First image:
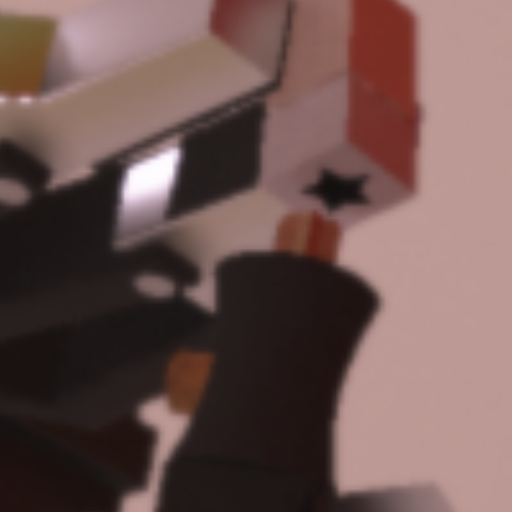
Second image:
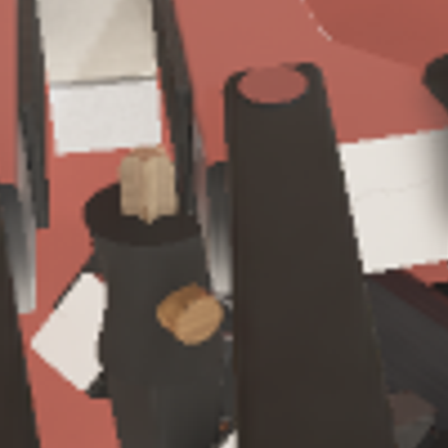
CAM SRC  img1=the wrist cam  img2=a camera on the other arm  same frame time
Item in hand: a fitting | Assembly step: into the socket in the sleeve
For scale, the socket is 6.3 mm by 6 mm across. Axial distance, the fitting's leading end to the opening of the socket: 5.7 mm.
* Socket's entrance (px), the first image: (338, 190)
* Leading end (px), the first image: (312, 220)
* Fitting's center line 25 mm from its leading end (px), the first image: (249, 488)
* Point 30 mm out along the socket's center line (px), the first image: (322, 487)
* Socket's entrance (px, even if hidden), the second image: (106, 115)
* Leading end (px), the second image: (146, 152)
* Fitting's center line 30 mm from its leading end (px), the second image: (162, 382)
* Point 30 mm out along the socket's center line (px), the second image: (127, 317)
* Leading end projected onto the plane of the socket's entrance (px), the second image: (142, 109)
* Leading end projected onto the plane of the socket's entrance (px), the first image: (315, 169)
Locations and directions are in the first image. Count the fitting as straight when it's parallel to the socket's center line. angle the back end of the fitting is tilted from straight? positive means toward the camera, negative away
-9°
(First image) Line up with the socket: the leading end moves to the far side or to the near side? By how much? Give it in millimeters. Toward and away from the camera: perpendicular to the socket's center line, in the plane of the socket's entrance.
Far side, 3 mm
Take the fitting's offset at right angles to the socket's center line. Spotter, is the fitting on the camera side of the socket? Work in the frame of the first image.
Yes
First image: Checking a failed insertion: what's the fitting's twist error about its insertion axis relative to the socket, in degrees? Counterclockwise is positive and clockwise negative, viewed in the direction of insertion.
-28°
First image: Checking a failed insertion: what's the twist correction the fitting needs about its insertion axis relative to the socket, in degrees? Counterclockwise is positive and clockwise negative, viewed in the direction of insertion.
28°
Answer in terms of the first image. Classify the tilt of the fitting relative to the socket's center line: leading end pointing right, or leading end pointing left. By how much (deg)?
Right, 9 degrees
